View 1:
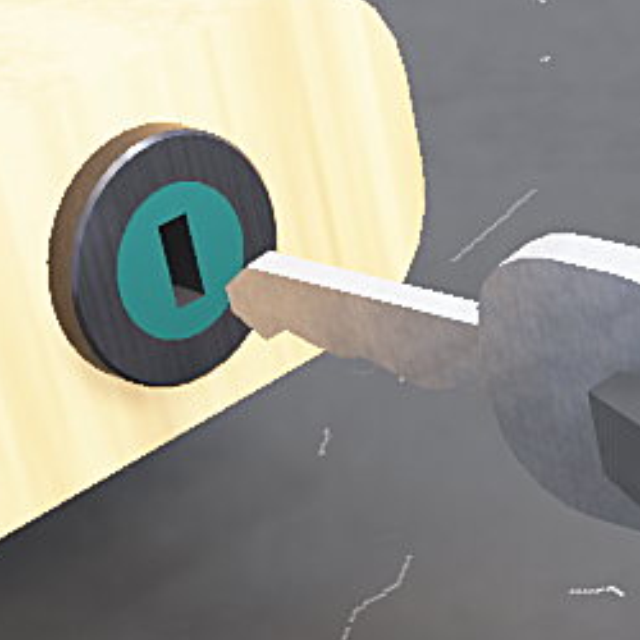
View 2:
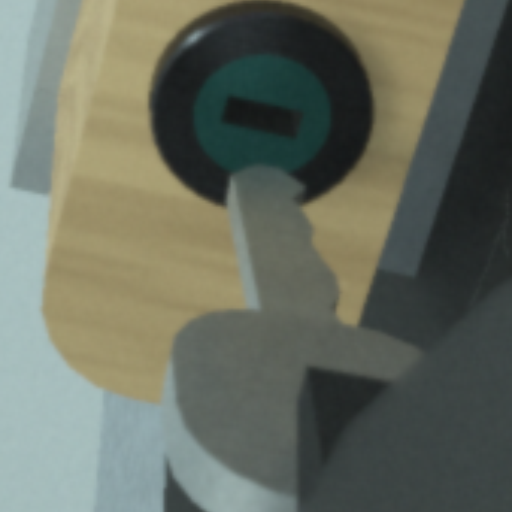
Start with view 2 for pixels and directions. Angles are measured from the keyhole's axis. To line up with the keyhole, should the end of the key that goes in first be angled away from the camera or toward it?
toward

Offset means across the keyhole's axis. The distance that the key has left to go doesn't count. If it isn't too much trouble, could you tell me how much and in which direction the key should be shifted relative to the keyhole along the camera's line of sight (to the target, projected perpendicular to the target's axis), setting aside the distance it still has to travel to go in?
1.4 mm toward the camera

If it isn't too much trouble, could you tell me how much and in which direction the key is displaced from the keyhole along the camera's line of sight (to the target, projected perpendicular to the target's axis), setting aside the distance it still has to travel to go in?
1.4 mm away from the camera

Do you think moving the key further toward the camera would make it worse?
No

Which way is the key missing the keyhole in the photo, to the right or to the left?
It's missing it to the left.

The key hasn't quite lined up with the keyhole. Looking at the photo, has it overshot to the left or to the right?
It has overshot to the left.

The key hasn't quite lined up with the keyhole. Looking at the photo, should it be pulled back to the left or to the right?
It should be pulled back to the right.

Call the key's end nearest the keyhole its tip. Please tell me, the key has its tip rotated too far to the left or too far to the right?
Too far to the left.
